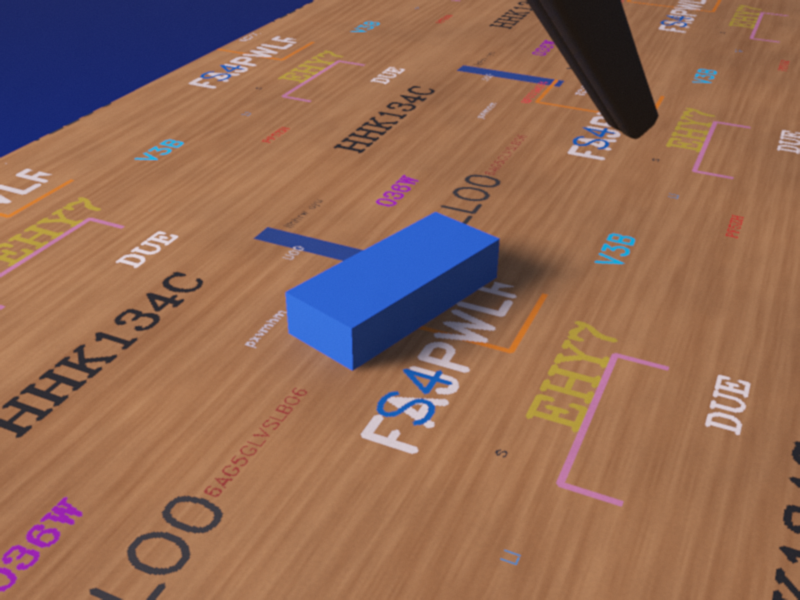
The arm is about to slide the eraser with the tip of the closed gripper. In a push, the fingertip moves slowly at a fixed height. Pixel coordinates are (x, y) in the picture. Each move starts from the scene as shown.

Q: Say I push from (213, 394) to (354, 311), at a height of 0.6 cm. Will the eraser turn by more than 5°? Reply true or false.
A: false

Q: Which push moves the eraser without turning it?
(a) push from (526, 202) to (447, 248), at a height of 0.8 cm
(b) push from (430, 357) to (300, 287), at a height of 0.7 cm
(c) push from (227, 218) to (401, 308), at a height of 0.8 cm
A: (a)

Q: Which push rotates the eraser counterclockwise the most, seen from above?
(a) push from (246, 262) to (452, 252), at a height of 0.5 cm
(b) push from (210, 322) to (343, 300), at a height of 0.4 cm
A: (b)

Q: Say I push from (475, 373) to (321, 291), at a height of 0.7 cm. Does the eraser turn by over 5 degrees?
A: Yes

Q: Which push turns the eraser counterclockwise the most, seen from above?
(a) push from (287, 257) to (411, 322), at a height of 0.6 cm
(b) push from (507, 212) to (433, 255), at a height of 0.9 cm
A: (a)

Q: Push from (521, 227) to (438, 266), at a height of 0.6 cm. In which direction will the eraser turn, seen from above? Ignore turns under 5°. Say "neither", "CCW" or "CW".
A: neither

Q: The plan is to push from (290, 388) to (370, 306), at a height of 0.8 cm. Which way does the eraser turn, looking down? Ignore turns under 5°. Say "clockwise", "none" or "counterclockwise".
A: none

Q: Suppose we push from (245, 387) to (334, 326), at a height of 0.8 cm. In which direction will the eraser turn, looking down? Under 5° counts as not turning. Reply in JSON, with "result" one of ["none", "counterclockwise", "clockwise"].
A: {"result": "none"}

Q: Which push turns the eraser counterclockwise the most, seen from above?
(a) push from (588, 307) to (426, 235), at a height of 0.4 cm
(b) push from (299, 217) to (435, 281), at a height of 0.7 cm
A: (a)

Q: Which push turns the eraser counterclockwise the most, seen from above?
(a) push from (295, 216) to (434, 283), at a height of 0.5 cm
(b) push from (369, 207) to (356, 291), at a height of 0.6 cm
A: (b)
